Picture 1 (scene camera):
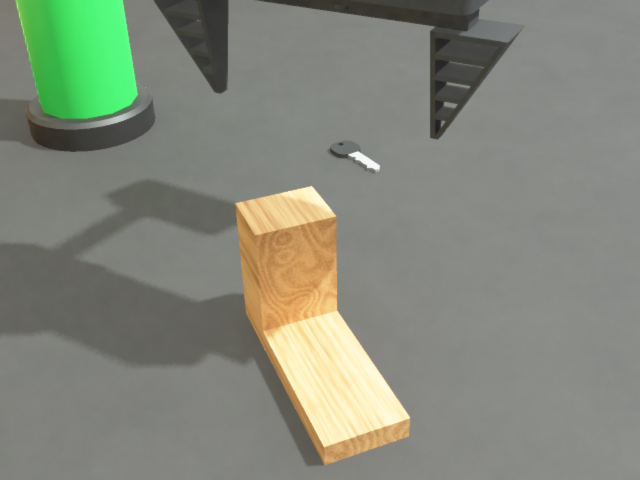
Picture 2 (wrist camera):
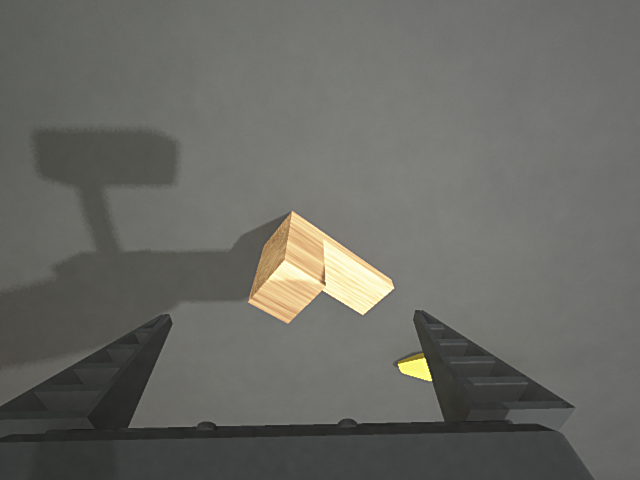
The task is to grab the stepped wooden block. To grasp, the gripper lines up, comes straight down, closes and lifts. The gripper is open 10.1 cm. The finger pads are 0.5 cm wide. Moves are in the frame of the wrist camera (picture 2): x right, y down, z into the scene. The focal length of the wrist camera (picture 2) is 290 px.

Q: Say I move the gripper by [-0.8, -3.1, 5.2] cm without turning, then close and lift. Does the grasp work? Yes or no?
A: No

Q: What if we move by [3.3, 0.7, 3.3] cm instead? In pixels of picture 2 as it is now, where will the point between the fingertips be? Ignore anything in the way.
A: [361, 314]

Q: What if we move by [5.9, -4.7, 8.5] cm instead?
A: [386, 218]
